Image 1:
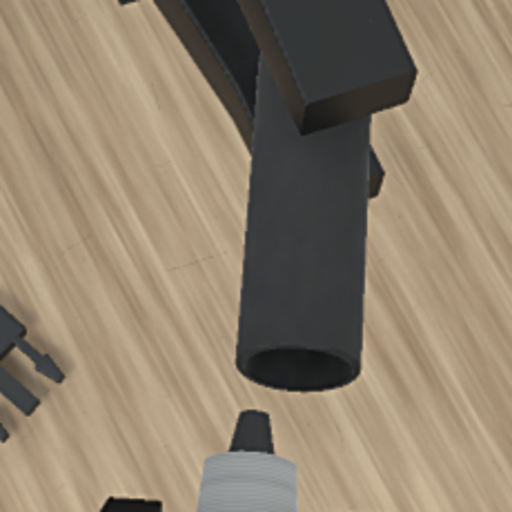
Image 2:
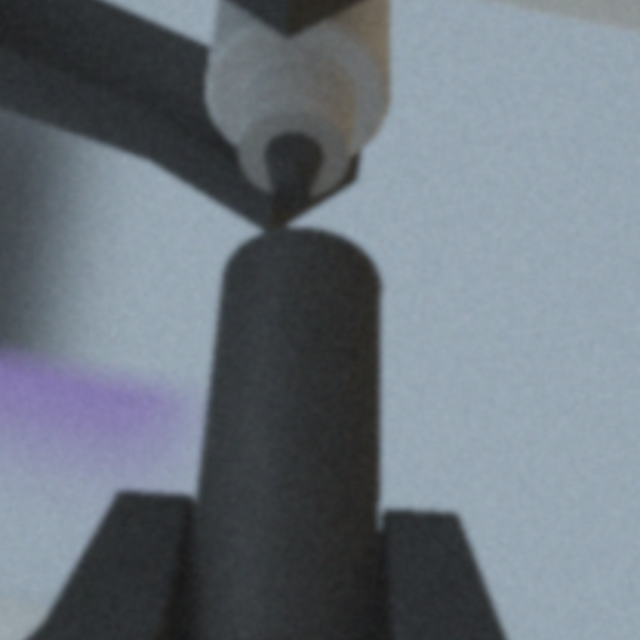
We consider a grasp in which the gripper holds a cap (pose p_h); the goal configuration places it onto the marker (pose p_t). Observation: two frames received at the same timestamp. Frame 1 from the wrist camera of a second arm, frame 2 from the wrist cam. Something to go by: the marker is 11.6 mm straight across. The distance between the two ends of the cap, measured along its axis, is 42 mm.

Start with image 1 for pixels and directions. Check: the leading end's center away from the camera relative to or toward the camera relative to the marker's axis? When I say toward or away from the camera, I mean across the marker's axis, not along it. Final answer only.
away
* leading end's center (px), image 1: (297, 370)
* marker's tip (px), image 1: (254, 415)
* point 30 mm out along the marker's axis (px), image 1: (270, 183)
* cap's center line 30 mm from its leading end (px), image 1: (311, 147)
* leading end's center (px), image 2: (302, 284)
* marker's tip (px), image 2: (291, 197)
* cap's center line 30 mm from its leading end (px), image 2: (285, 553)
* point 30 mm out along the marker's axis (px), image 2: (273, 448)
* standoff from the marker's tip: 6.5 mm
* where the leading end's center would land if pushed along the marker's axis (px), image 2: (304, 236)
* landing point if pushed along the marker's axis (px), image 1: (294, 423)
